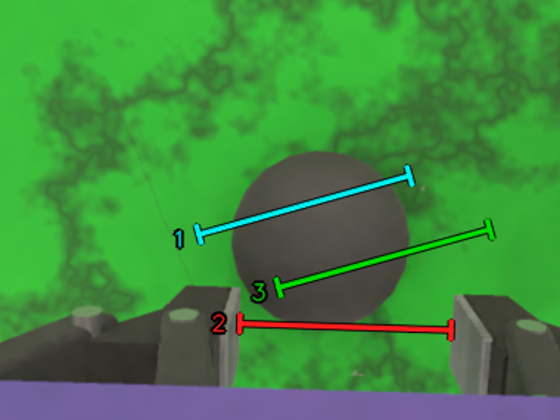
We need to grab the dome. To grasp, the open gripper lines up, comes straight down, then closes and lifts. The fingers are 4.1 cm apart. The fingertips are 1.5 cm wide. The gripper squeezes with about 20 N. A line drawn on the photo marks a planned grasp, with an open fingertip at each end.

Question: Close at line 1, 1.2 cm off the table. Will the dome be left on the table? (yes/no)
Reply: yes
